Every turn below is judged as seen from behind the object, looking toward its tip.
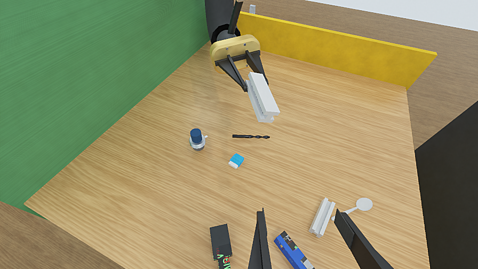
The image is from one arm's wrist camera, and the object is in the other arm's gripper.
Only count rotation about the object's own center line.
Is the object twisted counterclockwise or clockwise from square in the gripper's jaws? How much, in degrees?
Counterclockwise, 26 degrees

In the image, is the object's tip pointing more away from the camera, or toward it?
Toward
